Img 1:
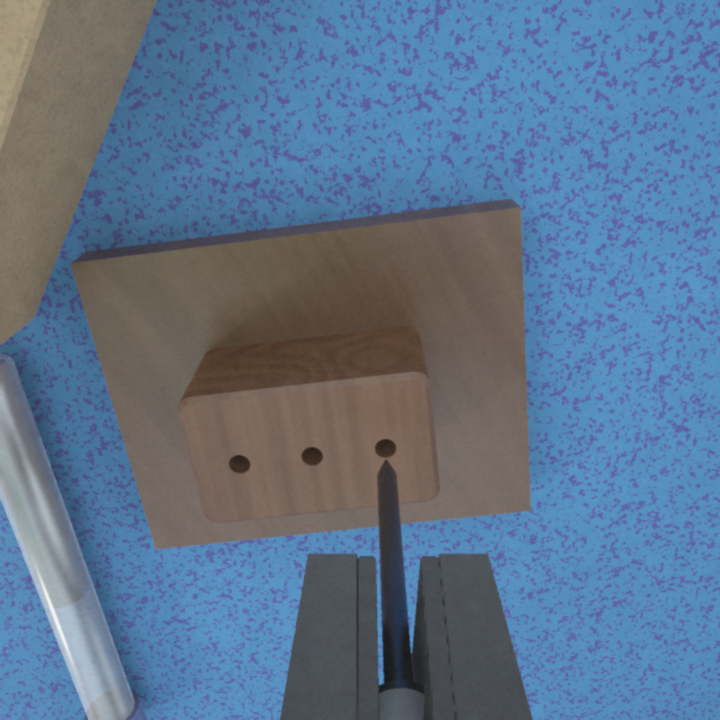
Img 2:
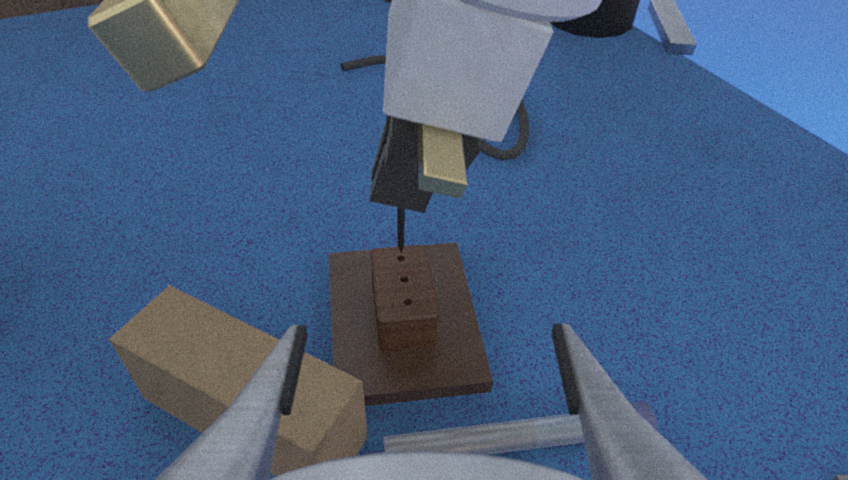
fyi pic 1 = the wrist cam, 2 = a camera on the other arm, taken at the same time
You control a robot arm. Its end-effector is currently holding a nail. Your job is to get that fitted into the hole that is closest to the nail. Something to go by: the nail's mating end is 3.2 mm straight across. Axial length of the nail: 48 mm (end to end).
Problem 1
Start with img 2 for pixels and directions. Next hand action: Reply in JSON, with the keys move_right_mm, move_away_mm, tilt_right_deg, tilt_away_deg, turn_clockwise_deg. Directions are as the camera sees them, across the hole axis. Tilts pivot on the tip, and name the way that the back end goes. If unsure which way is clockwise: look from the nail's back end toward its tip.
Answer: {"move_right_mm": 0.0, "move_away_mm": 0.1, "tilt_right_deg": 0, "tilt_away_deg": 0, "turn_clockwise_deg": 0}

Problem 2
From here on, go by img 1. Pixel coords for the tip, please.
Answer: [386, 460]

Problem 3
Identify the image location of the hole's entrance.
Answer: [385, 448]

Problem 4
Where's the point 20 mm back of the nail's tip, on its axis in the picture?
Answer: [390, 537]

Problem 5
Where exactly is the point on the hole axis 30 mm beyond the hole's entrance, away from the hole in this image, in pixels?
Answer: [393, 567]

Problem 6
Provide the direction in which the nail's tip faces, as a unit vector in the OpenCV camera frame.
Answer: [0.00, -0.40, 0.92]

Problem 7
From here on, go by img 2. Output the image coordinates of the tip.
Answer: [400, 252]

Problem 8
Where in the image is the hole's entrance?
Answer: [400, 258]

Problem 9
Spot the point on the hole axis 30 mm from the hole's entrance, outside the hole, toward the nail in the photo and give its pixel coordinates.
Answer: [400, 207]

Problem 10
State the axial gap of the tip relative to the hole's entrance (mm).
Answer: 3.9

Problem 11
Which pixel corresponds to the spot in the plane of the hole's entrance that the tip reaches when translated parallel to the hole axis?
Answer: [400, 258]

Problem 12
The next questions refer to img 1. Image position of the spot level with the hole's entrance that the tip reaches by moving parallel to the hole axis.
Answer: [385, 448]

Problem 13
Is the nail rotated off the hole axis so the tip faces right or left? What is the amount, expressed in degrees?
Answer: 0 degrees
